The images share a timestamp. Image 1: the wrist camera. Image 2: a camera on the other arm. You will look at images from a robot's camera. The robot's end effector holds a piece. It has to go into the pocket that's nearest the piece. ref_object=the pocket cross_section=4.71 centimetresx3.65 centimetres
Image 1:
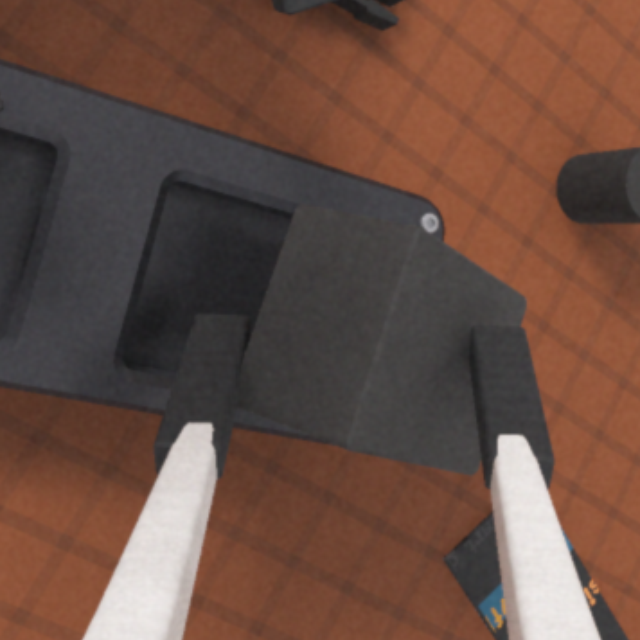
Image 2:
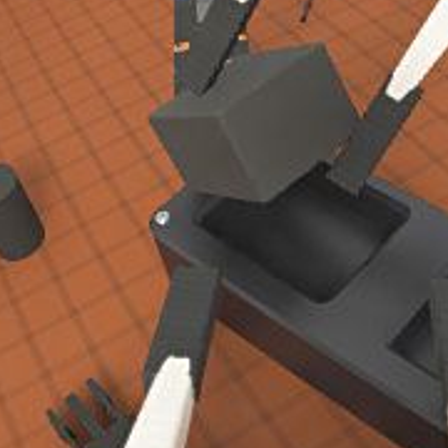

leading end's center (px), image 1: (336, 330)
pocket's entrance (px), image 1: (266, 300)
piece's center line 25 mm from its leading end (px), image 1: (450, 363)
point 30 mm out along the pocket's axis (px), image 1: (323, 313)
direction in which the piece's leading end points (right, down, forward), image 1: [-0.81, -0.17, 0.56]
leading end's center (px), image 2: (271, 160)
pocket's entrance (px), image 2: (299, 214)
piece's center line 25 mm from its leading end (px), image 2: (228, 81)
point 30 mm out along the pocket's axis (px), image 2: (287, 135)
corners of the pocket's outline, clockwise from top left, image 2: (195, 217), (280, 143), (407, 211), (323, 300)
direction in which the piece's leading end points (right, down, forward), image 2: [0.42, 0.82, 0.39]
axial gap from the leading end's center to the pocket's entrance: 13.6 mm
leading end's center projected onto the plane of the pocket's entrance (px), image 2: (277, 194)
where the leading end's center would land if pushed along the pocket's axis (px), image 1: (310, 323)

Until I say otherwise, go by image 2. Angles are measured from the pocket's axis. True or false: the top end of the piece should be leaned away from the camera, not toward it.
False

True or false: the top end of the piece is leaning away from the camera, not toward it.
True

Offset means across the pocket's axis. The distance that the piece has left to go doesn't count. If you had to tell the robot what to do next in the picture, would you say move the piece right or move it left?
I'd say move it right.

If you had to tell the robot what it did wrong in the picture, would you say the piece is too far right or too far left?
I'd say it's too far left.

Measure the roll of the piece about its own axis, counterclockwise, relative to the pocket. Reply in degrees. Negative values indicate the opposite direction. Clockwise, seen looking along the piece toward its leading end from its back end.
-6

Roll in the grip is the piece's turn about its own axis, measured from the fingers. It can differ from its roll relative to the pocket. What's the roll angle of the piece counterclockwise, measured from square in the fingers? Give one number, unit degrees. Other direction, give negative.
-27

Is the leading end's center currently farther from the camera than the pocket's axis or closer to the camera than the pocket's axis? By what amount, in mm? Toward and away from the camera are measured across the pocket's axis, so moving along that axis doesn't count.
farther, 9.2 mm

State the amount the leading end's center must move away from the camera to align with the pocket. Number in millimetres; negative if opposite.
-9.2

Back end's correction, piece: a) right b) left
a

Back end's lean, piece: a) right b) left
b
